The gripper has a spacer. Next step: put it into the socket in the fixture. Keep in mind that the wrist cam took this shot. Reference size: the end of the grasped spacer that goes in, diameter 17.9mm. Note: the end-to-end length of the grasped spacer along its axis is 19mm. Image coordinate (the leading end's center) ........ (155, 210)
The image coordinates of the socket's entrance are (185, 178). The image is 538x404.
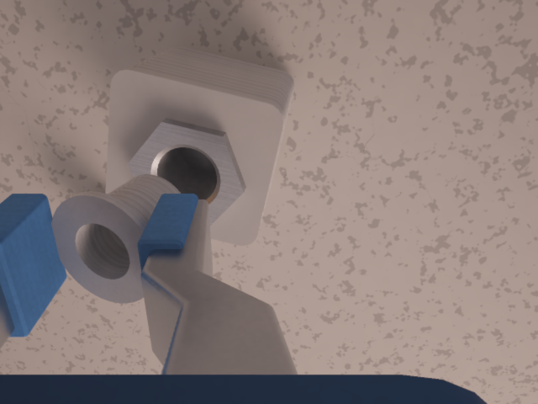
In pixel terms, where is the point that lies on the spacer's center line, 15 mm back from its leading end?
(115, 241)
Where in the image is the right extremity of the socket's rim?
(215, 179)
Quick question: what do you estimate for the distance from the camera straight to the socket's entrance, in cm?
13.9 cm
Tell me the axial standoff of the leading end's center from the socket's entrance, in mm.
33.4 mm
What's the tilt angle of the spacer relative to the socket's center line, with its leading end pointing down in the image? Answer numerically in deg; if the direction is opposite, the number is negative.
0.6
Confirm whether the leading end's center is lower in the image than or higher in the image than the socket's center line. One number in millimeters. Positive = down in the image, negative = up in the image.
-6.4
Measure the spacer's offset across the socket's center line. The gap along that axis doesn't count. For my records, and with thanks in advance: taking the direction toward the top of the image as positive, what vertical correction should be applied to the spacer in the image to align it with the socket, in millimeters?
-6.4 mm
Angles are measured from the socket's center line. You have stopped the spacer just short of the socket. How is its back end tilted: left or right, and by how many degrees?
Left, 12.7°
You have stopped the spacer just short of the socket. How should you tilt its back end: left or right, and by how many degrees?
Right, 12.7°
